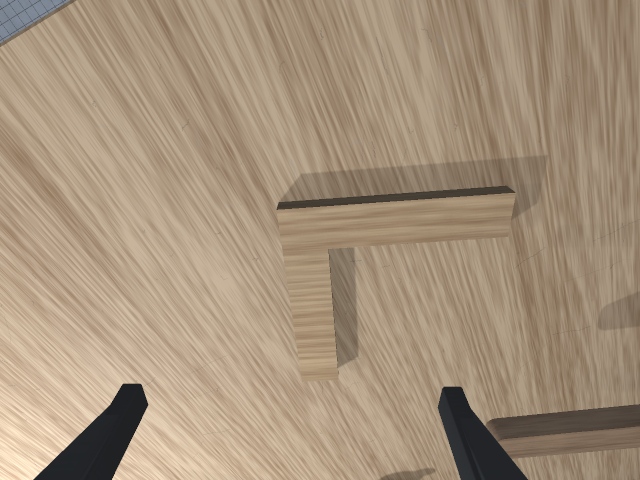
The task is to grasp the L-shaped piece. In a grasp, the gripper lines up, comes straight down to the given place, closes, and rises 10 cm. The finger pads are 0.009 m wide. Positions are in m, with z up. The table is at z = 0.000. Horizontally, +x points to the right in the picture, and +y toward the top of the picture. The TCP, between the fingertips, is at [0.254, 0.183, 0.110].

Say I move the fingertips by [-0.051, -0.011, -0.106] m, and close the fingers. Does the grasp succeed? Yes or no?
No

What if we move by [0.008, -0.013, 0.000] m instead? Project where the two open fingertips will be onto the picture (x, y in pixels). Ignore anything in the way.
[174, 417] and [454, 420]

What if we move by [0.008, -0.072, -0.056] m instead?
[227, 396] and [407, 398]
